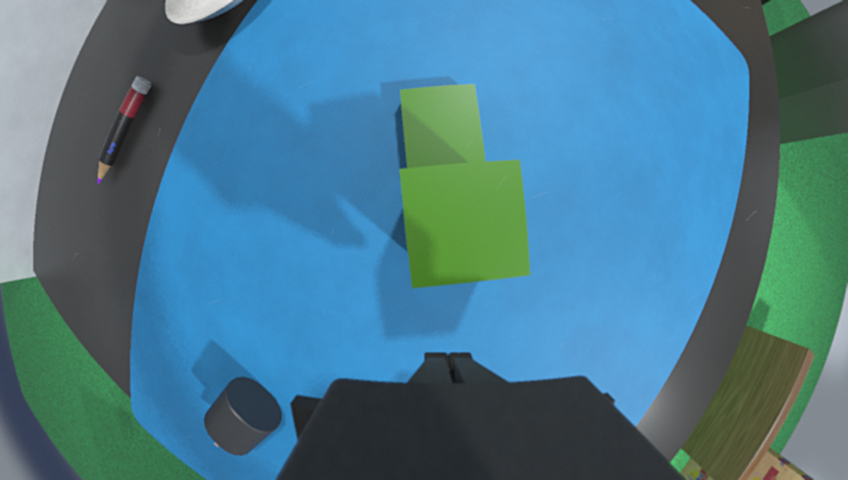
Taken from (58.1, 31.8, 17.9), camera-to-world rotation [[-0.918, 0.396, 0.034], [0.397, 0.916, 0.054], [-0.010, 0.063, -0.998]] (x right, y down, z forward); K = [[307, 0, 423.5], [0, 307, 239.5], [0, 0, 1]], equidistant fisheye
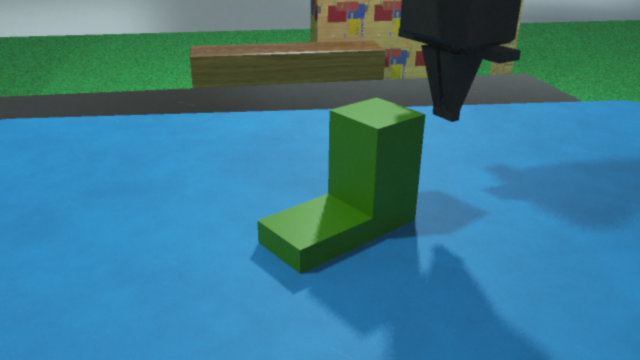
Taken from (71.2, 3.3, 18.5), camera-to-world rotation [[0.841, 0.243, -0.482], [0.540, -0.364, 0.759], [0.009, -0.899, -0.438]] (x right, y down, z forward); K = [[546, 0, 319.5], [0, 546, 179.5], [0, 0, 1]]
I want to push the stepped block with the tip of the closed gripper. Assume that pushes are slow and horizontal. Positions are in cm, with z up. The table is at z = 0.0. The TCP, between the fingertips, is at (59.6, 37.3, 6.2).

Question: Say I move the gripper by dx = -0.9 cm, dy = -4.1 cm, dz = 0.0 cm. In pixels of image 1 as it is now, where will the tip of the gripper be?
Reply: (428, 260)

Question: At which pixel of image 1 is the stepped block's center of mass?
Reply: (453, 199)

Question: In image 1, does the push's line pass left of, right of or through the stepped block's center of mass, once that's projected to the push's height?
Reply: Left of it

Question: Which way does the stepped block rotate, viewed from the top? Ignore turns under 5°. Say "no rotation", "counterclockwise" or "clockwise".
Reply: clockwise

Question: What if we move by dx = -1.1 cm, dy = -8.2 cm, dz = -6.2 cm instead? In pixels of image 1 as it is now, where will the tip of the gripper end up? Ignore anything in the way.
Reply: (403, 181)

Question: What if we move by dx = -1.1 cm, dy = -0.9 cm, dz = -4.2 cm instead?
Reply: (454, 303)
